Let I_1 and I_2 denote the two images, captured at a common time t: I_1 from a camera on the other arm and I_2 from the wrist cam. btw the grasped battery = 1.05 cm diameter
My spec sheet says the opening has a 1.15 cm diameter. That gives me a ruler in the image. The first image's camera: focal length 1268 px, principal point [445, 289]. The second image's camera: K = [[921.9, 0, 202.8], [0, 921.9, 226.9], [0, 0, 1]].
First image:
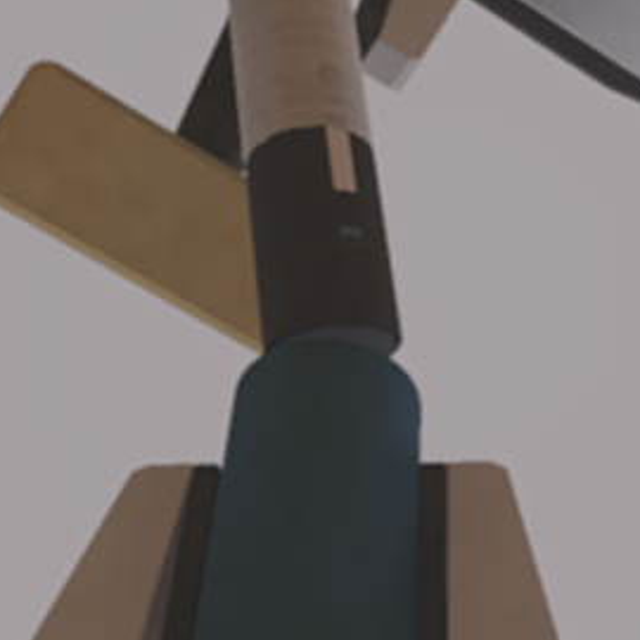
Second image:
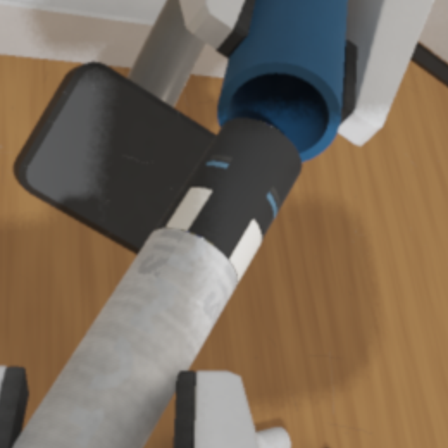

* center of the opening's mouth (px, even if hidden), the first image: [327, 406]
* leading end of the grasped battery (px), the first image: [334, 352]
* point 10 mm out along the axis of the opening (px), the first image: [336, 316]
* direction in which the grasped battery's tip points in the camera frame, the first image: [0.15, 0.89, -0.43]
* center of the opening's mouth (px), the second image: [278, 116]
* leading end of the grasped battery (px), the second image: [261, 149]
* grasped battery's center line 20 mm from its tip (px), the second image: [179, 283]
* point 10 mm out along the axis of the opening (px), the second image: [270, 170]
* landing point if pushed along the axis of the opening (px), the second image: [263, 138]
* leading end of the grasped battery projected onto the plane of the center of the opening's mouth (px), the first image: [332, 372]

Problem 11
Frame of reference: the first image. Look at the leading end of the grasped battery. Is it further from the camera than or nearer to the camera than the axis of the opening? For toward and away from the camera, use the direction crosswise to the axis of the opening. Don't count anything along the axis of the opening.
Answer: nearer

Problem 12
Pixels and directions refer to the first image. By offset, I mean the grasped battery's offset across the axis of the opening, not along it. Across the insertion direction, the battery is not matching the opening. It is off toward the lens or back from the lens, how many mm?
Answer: Toward the lens, 3.7 mm.

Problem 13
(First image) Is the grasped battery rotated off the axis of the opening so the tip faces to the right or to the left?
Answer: right

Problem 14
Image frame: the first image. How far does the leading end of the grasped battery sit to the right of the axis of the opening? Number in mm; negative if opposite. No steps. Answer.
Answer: 0.1

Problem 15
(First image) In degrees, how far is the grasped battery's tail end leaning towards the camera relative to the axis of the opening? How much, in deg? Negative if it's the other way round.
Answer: 21

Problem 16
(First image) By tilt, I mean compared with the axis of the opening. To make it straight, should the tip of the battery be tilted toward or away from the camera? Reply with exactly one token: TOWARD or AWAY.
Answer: TOWARD

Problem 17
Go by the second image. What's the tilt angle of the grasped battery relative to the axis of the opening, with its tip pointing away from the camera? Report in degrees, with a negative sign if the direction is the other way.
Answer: -16

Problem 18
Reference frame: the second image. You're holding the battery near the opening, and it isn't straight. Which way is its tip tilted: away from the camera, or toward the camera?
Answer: toward
